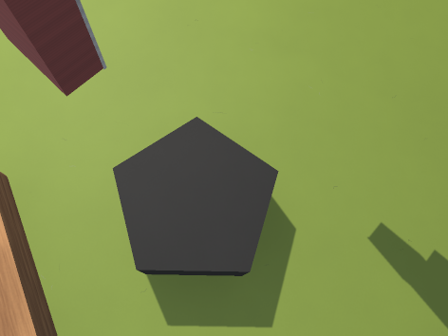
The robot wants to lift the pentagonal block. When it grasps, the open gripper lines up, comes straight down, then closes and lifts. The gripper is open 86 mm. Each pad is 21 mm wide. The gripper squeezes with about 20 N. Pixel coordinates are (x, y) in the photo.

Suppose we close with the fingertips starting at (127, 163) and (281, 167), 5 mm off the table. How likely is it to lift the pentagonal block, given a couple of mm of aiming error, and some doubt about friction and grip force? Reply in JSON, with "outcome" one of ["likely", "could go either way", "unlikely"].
{"outcome": "could go either way"}
